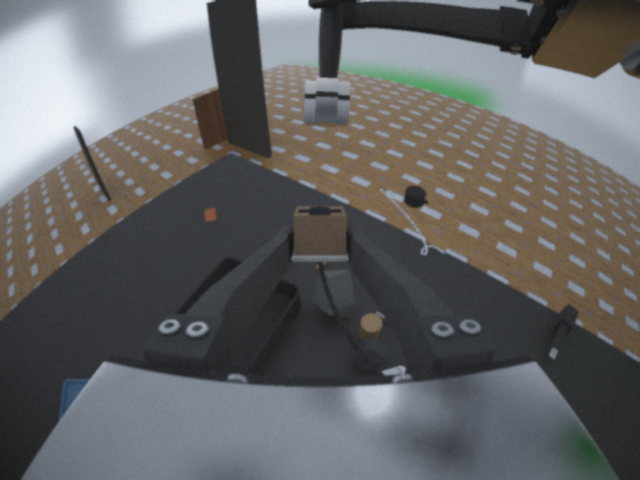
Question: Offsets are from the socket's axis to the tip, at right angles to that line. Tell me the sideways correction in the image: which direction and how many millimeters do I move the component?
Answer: Left, 3.2 mm
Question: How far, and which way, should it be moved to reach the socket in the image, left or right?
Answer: 3.2 mm left
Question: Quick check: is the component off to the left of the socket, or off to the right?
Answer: It's off to the right.
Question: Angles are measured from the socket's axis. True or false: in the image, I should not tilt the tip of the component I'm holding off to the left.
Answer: True
